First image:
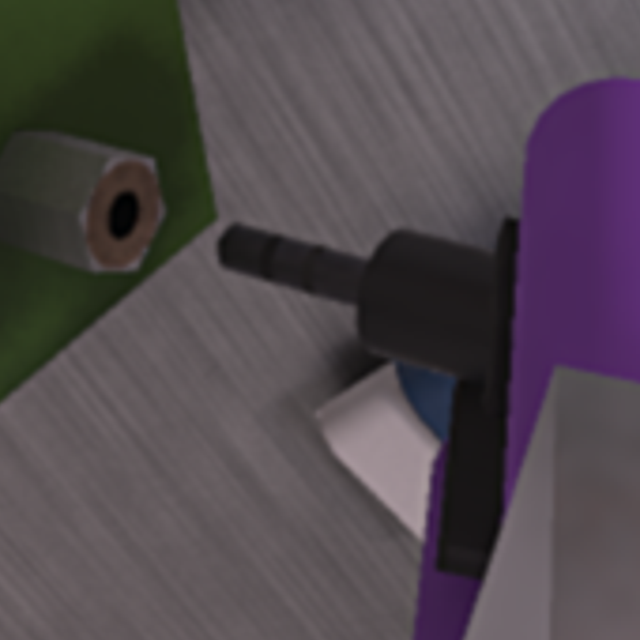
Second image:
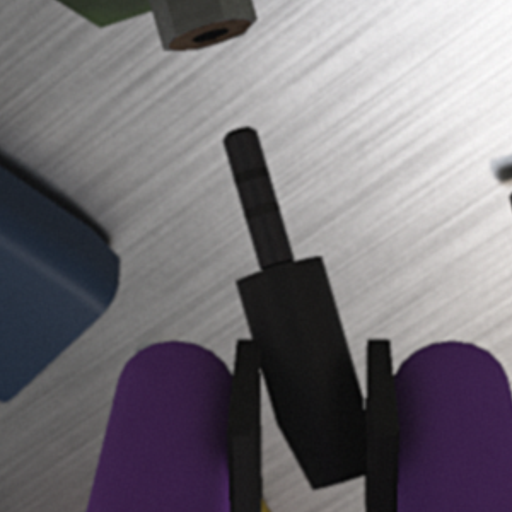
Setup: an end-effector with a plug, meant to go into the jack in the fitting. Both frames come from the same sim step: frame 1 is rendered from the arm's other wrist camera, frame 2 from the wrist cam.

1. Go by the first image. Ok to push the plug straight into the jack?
Yes. It's lined up and straight, so push it straight in.
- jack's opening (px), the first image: [123, 214]
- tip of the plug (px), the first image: [226, 244]
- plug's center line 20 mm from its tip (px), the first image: [469, 312]
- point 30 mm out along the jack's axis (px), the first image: [473, 313]
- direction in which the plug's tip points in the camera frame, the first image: [-0.89, -0.15, 0.44]
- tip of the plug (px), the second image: [238, 130]
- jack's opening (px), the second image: [210, 35]
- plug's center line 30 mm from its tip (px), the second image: [325, 429]
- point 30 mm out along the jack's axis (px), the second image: [296, 332]
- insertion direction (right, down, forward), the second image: [-0.28, -0.96, 0.06]
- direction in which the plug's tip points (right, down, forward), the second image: [-0.28, -0.96, 0.06]
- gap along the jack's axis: 9.7 mm
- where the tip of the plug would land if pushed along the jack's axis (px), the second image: [210, 35]
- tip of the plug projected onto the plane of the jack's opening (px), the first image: [123, 214]
